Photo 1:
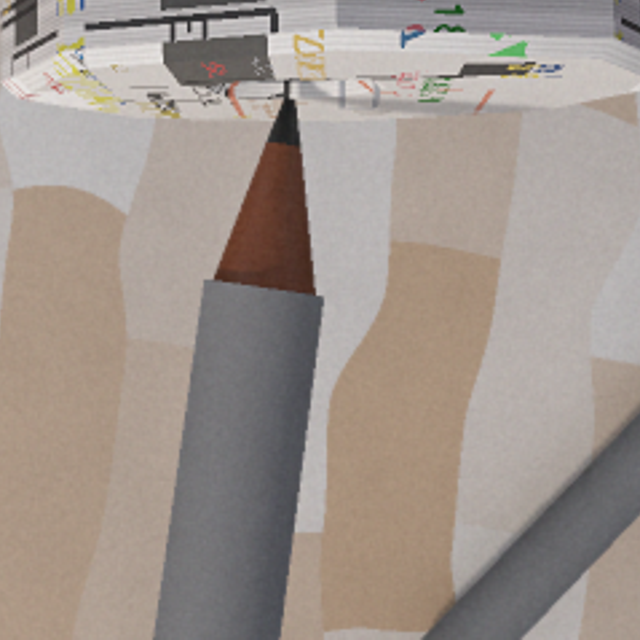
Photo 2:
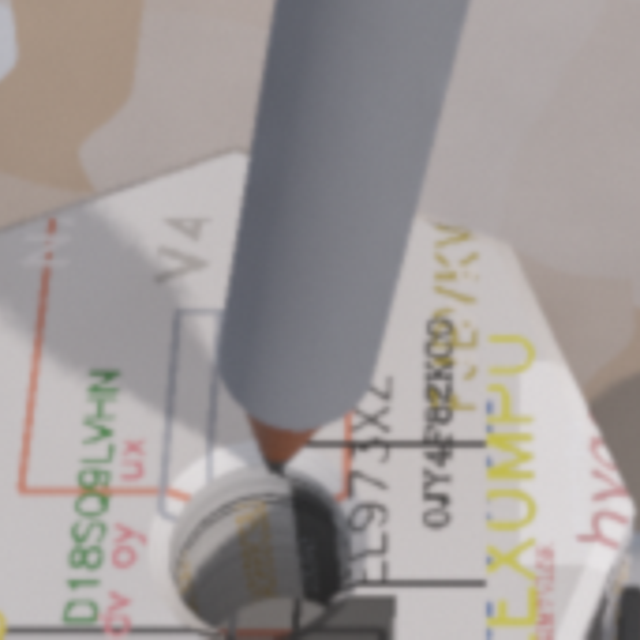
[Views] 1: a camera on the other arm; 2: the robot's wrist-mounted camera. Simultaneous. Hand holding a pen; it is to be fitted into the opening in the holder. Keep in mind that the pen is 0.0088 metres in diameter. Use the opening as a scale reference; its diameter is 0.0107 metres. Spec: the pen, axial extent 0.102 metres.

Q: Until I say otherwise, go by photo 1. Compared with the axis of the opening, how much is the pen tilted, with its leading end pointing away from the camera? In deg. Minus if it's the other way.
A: 0
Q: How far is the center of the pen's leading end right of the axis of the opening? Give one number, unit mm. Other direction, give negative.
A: -1
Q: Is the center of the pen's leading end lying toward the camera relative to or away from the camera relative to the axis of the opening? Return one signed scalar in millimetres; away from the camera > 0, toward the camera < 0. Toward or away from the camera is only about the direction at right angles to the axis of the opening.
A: 5
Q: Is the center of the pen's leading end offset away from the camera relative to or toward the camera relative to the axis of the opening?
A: Away
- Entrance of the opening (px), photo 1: (296,89)
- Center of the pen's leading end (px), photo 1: (289,98)
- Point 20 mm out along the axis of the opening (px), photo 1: (302,379)
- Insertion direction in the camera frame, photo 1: [-0.01, -0.98, 0.20]
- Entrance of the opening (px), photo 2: (258,541)
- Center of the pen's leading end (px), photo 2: (273,467)
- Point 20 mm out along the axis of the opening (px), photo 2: (233,376)
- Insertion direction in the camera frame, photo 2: [0.00, 0.64, 0.76]
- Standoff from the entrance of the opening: 0 mm
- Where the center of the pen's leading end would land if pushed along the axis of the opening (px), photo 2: (273,468)
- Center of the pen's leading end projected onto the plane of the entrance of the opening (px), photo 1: (289,95)
